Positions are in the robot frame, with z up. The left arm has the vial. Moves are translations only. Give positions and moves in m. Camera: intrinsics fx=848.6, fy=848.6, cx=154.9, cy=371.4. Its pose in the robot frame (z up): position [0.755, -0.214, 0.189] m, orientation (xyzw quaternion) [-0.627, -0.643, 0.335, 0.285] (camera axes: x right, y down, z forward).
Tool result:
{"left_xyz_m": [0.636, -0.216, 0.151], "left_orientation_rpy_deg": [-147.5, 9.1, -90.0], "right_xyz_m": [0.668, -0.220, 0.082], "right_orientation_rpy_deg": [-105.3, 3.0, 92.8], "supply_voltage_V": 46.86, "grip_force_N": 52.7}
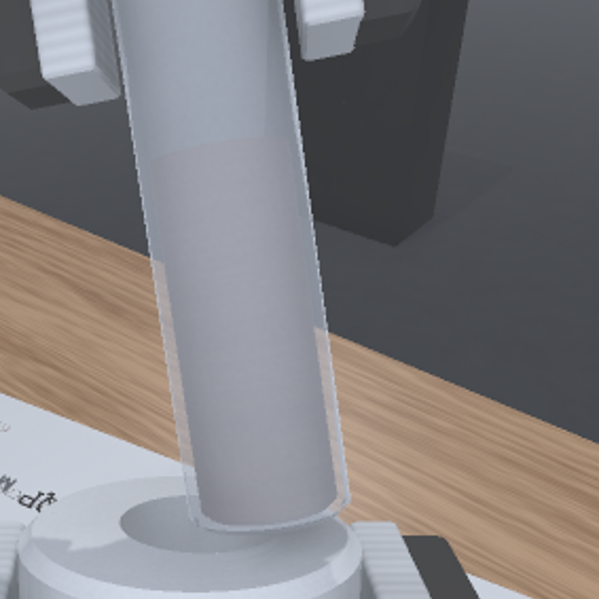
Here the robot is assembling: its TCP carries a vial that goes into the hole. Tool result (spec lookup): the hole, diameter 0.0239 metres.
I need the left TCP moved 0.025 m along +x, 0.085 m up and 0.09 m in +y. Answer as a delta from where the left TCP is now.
[0.025, 0.090, 0.085]
